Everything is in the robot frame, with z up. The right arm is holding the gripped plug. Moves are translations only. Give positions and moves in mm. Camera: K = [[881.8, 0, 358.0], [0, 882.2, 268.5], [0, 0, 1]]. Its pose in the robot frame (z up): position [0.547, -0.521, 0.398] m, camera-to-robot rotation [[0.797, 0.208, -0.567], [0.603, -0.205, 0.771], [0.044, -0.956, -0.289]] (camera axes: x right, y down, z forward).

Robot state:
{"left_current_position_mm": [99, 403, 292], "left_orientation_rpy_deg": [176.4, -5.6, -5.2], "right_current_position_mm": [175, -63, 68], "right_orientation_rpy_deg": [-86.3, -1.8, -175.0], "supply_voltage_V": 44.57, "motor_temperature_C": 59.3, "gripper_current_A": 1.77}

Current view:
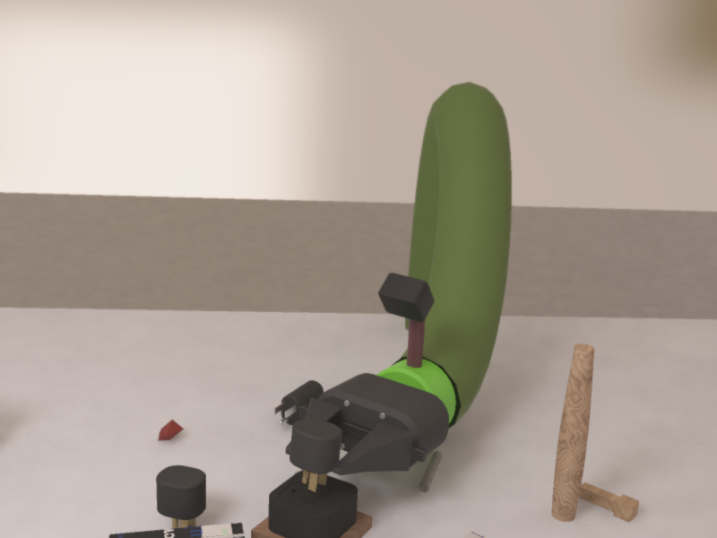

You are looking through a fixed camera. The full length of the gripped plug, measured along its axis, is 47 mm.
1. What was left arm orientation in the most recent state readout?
[176.4, -5.6, -5.2]
